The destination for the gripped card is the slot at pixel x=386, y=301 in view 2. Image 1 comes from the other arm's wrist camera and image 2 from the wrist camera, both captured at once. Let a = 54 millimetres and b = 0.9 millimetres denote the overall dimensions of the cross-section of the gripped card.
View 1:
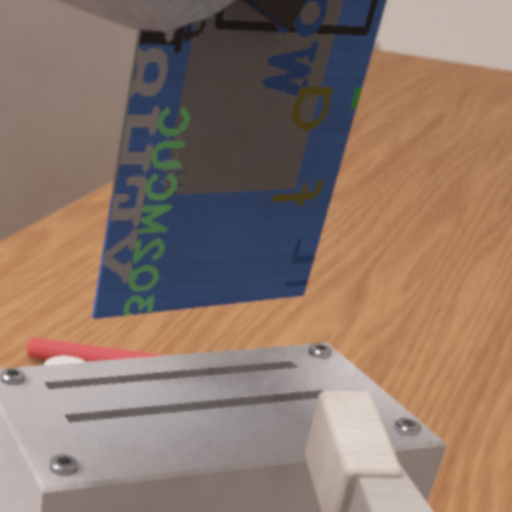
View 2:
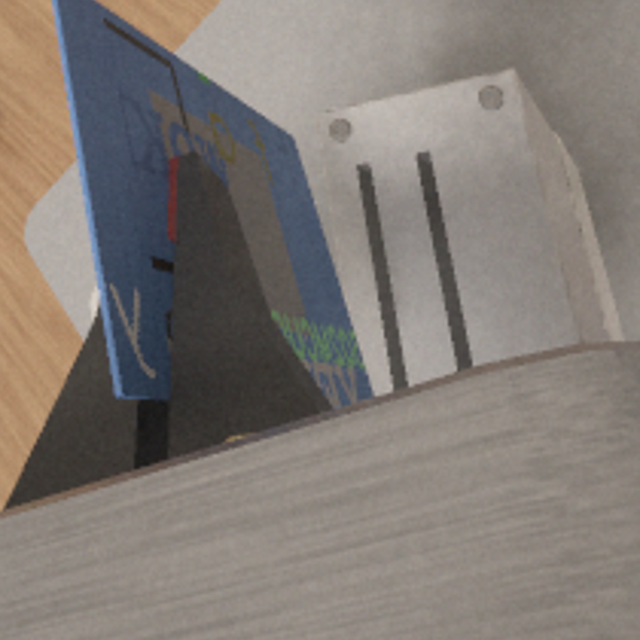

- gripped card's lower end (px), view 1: [203, 306]
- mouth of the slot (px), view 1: [175, 374]
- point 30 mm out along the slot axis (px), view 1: [198, 235]
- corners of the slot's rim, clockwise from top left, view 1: [43, 382], [291, 360], [298, 367], [48, 389]
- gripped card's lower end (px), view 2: [330, 262]
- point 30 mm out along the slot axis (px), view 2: [336, 290]
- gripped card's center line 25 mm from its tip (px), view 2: [280, 240]
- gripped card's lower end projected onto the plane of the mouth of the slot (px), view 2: [350, 267]
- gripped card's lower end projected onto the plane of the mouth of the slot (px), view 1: [194, 358]

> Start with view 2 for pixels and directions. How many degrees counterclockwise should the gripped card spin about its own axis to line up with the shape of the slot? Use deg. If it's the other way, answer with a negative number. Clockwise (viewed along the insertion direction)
-11

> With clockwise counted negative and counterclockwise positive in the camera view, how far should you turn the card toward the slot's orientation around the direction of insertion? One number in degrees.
-11°

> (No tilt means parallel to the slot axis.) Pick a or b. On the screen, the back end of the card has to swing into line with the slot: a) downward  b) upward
a

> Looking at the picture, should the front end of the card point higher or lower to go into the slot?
higher

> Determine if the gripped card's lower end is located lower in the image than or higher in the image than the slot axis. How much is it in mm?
higher, 5 mm

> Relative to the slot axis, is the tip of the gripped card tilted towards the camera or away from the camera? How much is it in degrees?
towards, 1 degree

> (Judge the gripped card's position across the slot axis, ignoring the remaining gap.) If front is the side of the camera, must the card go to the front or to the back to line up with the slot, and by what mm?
To the front, 8 mm.

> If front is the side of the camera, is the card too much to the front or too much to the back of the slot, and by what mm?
Too much to the back, 8 mm.

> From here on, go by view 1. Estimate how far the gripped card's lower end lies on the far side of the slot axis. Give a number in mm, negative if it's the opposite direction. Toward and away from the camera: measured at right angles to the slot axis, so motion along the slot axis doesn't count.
9

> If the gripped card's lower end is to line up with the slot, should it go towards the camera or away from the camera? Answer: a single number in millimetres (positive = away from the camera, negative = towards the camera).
-9

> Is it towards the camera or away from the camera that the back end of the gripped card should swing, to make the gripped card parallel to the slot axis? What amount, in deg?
towards, 1 degree
